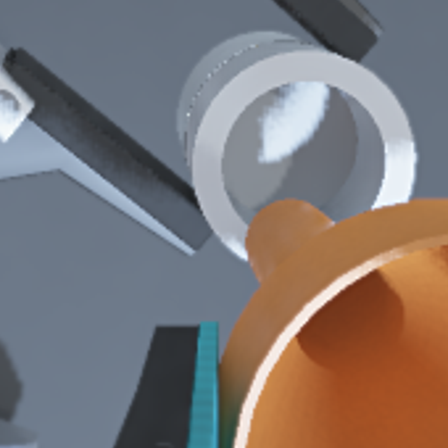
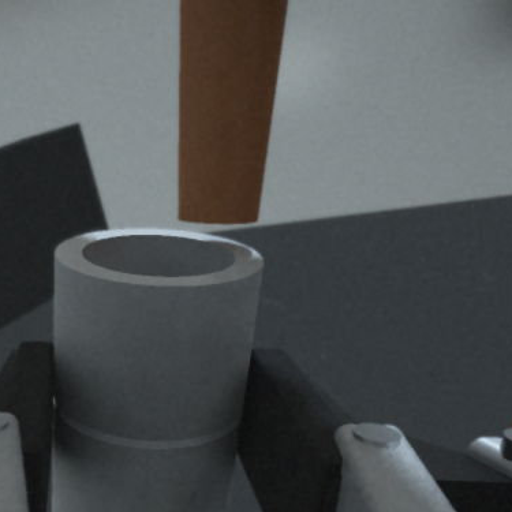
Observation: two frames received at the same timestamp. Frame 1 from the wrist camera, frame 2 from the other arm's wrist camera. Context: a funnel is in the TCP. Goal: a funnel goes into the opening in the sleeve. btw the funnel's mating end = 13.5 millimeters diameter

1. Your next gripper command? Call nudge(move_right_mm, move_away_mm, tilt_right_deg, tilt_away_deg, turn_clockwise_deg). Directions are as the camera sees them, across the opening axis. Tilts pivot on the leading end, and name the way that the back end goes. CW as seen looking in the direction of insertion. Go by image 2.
nudge(-7.6, -5.1, 2, -7, 0)
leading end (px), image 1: [287, 241]
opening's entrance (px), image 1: [304, 165]
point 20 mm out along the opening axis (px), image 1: [328, 192]
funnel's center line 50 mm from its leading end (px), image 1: [415, 399]
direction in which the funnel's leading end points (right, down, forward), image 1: [-0.18, -0.34, 0.92]
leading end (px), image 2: [217, 219]
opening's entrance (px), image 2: [157, 253]
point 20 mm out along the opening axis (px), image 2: [169, 94]
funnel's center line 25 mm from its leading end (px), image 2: [232, 17]
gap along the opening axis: 3.8 mm
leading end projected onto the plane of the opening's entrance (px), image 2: [214, 247]
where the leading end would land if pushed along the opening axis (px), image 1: [284, 235]
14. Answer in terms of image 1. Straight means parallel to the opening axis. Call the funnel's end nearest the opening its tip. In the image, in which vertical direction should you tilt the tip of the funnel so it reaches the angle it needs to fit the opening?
Down
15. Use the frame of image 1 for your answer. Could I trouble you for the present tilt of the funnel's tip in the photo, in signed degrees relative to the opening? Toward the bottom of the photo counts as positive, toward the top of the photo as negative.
-4°
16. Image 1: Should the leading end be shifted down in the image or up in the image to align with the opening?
up
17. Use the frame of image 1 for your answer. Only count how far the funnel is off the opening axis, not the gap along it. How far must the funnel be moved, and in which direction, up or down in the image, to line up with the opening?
8.8 mm up
